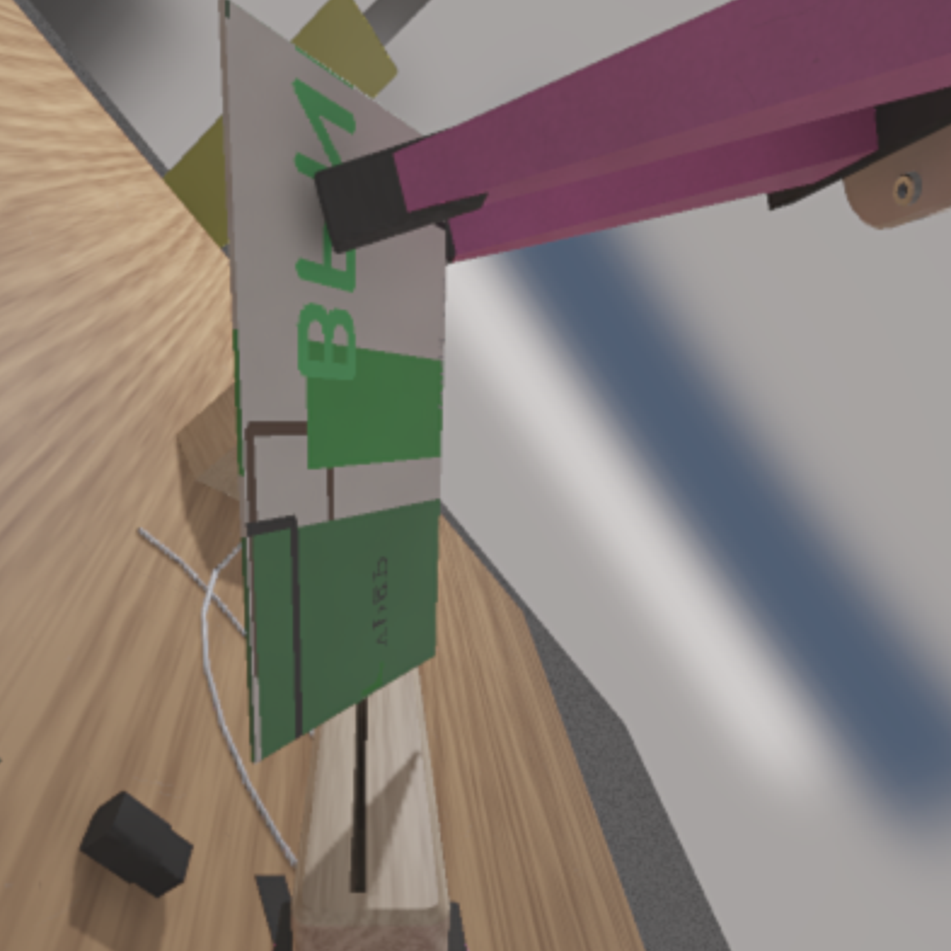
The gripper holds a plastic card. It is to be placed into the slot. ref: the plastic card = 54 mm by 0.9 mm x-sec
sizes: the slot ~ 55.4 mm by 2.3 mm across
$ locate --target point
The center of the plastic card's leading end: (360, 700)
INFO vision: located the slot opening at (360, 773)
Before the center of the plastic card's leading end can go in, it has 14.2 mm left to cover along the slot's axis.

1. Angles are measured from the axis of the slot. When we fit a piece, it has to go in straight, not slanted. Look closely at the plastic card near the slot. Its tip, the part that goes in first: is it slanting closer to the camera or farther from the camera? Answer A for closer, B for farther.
A
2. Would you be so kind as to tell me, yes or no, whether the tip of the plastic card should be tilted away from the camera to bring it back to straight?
Yes
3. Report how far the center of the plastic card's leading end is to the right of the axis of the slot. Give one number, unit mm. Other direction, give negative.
0.1
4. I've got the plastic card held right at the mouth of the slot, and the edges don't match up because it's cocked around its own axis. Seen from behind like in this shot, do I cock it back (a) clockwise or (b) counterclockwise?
b
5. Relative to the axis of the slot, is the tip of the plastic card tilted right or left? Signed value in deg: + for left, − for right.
0
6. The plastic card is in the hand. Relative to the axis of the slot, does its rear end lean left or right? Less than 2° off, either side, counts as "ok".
ok
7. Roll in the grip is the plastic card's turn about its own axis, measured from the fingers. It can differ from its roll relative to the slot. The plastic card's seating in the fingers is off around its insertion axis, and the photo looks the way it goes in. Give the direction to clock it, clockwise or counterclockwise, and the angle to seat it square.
counterclockwise, 31°
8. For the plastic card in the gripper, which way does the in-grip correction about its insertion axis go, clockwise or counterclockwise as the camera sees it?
counterclockwise
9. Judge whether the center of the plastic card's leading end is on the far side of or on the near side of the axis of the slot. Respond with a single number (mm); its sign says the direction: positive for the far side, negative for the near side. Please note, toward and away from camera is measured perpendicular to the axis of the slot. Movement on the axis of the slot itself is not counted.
0.0
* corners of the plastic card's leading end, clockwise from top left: (257, 759), (428, 657), (432, 658), (262, 761)
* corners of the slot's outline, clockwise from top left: (356, 694), (367, 694), (366, 891), (349, 891)
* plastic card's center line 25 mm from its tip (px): (360, 548)
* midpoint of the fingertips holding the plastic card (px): (331, 247)
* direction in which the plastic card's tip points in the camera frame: [0.00, 0.96, 0.26]
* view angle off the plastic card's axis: 68°
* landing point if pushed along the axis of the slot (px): (360, 773)
